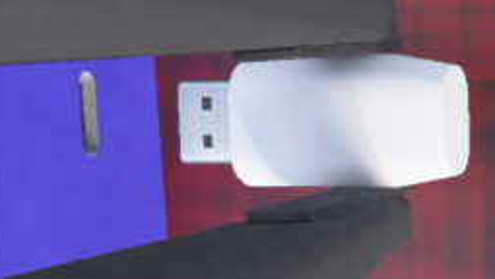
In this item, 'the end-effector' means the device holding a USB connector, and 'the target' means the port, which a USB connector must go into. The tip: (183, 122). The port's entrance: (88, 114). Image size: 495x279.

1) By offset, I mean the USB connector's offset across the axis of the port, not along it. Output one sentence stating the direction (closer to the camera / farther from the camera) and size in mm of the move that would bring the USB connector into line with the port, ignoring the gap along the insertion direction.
Move it 3.0 mm farther from the camera.

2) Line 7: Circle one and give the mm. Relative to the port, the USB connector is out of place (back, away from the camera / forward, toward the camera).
Forward, toward the camera, 3.0 mm

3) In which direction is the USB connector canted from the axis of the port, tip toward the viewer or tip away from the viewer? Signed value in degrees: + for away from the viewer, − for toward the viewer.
-0.1

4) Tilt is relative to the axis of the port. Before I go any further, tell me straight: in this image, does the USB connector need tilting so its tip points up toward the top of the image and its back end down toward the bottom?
No

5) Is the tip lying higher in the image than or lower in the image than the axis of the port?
Lower

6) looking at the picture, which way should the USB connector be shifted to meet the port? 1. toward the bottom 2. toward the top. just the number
2

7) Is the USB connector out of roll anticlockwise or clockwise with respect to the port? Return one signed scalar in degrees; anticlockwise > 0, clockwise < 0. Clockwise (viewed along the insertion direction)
0.0

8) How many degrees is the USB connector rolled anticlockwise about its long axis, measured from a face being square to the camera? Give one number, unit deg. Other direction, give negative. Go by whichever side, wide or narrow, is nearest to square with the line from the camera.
3.6

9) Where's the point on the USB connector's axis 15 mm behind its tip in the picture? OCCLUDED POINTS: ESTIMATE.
(323, 121)

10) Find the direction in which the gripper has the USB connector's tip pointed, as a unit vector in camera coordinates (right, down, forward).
[-0.89, 0.03, 0.46]

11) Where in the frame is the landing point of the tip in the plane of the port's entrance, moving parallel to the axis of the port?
(73, 128)

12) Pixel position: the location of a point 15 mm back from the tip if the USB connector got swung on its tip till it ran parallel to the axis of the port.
(322, 114)

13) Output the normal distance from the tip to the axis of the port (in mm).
3.3

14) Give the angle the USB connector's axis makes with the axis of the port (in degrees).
2.4
